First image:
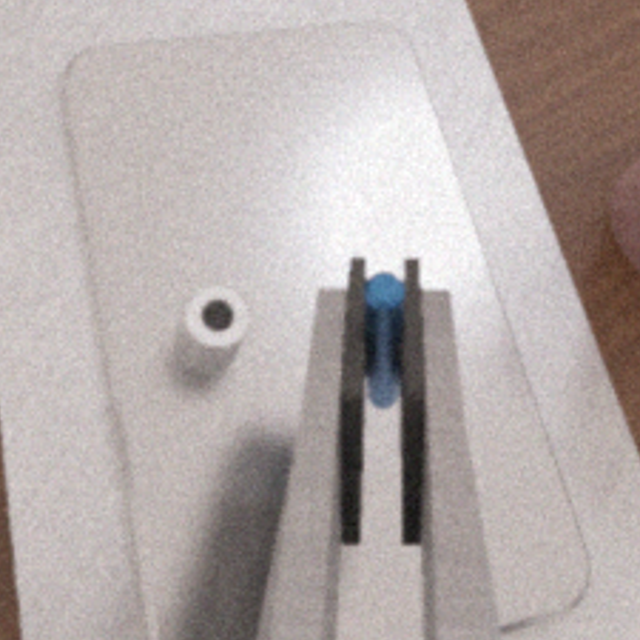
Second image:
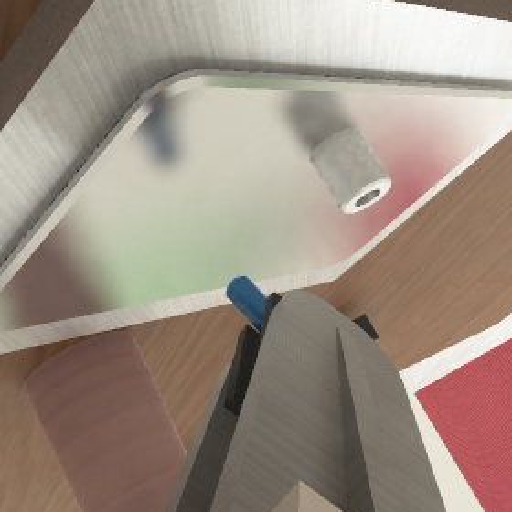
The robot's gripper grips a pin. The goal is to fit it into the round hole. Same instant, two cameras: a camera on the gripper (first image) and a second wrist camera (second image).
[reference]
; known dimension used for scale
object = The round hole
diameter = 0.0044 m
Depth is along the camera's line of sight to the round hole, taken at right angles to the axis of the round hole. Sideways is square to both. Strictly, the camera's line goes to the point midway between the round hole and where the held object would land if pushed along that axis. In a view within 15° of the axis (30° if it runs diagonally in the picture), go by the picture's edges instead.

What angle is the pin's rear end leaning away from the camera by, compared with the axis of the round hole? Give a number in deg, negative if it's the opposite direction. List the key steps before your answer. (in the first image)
Tip at (382, 394)
30 mm back along its center line: (384, 307)
If it were straight, that would be at (458, 303)
The difference has a component of 38.6 px nearer to the camera
At about 8.74 px/mm, that's 38.6 / 8.74 = 4.4 mm
Its rear end leans asin(4.4 / 30) = 8° that way, so its tip points further from the camera
So: -8
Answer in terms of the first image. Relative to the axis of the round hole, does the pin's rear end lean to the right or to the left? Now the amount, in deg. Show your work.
Tip at (382, 394)
30 mm back along its center line: (384, 307)
If it were straight, that would be at (458, 303)
The difference has a component of 63.1 px to the left
At about 9.73 px/mm, that's 63.1 / 9.73 = 6.5 mm
Its rear end leans asin(6.5 / 30) = 13° that way, so its tip points to the right
So: Left, 13 deg
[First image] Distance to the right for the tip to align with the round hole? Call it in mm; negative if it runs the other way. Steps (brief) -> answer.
Tip at (382, 394), round hole at (217, 315)
Gap along the axis ≈ 1.2 mm
Pushed straight in, it lands at (380, 397)
Its miss has a component of 181.6 px to the right
Scale that way ≈ 7.97 px/mm
Offset = 181.6 / 7.97 = 22.8 mm
So: -22.8
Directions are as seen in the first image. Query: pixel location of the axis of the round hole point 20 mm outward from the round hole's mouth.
(244, 249)
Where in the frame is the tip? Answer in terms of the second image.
(234, 283)
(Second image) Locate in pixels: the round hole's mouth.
(367, 198)
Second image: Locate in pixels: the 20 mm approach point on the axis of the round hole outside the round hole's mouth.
(441, 315)
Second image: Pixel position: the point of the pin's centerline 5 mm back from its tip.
(256, 307)
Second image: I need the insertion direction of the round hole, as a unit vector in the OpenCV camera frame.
[-0.48, -0.80, 0.36]
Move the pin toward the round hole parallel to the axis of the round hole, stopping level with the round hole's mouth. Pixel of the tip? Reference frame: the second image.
(230, 276)
